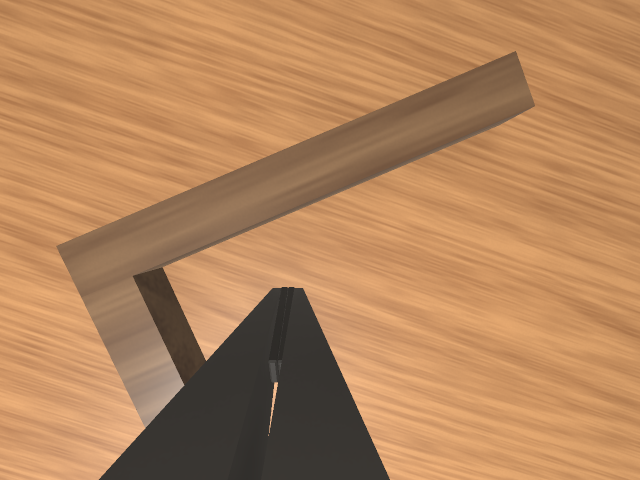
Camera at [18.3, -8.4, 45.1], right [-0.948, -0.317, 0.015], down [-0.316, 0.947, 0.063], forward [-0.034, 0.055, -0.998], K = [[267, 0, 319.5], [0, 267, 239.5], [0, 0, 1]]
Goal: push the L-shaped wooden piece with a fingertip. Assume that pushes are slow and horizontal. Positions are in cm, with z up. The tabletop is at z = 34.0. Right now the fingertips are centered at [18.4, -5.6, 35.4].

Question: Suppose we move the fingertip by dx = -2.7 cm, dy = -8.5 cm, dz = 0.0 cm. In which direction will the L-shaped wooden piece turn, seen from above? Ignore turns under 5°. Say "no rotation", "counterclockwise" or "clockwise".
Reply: counterclockwise
